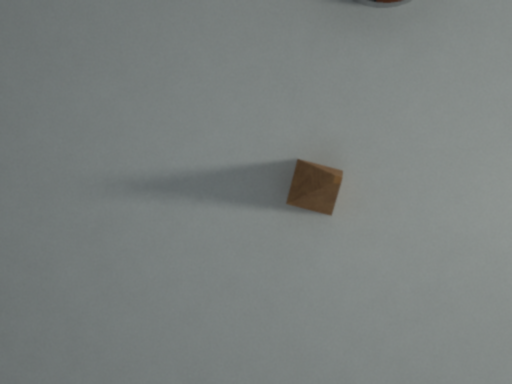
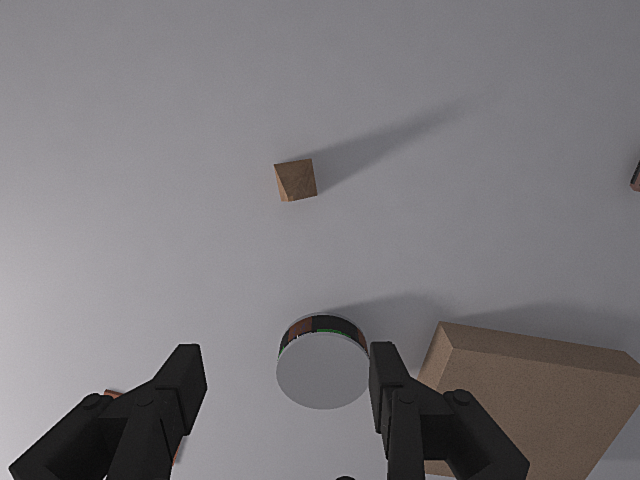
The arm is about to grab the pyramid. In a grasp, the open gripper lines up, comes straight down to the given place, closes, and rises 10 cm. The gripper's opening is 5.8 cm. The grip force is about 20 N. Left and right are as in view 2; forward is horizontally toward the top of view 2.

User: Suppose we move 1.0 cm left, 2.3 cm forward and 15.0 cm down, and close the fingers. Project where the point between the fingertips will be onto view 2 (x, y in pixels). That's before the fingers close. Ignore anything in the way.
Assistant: (290, 191)

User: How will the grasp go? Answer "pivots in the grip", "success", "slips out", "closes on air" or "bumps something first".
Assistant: success
